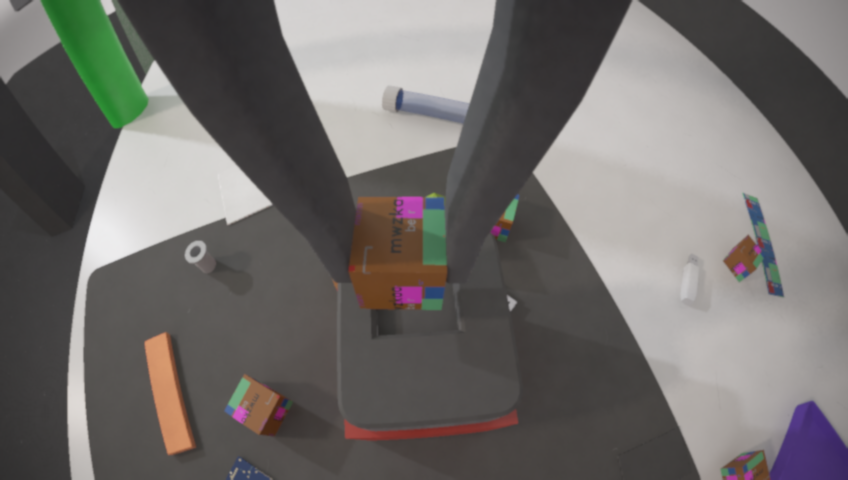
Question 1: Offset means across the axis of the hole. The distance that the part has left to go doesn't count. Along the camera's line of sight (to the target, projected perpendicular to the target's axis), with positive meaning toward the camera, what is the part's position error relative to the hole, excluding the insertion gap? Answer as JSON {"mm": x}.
{"mm": -1.2}
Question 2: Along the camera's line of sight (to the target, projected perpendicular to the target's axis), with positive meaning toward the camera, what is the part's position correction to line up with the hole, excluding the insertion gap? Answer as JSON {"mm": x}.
{"mm": 1.2}
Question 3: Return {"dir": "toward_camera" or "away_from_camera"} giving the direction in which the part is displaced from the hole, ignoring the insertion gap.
{"dir": "away_from_camera"}
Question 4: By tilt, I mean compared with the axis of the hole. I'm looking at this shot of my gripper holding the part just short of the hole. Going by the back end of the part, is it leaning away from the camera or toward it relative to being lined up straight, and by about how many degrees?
Away from the camera, 3°
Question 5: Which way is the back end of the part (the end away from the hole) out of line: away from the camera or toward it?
Away from the camera
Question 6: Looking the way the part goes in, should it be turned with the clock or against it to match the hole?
Against it
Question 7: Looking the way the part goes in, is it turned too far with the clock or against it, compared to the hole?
With it
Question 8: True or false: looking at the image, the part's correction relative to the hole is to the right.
True
